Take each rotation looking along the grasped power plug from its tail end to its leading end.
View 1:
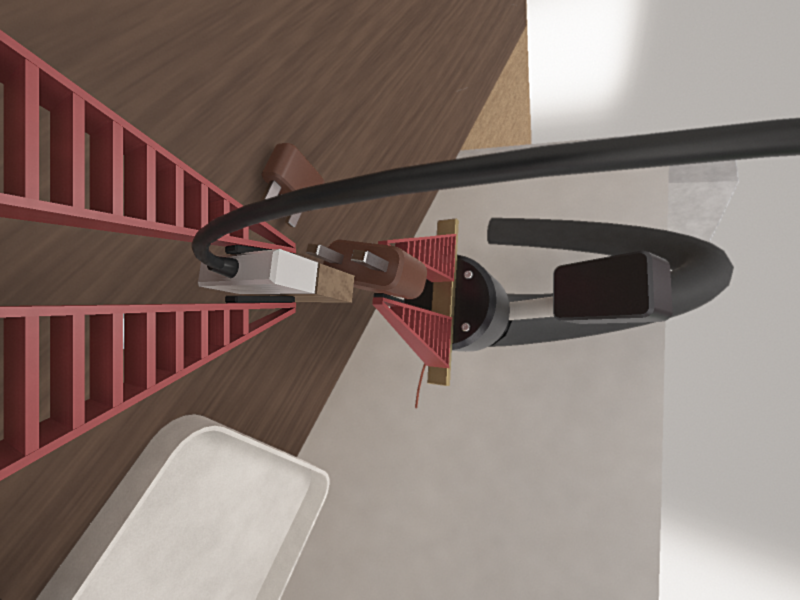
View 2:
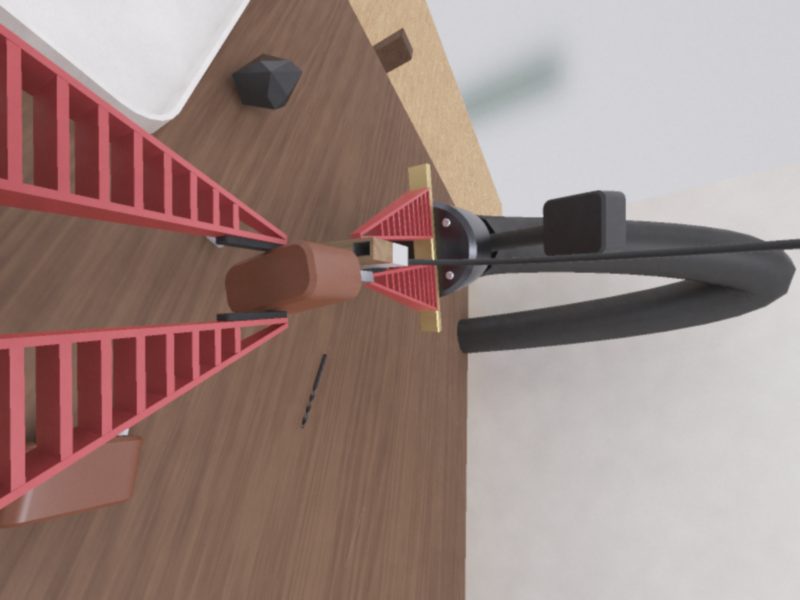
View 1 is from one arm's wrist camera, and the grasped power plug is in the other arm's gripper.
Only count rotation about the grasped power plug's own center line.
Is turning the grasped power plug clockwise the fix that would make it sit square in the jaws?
Yes
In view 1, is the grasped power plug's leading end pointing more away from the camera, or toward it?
Toward
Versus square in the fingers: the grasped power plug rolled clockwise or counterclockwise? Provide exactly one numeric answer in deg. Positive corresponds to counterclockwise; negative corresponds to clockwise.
10
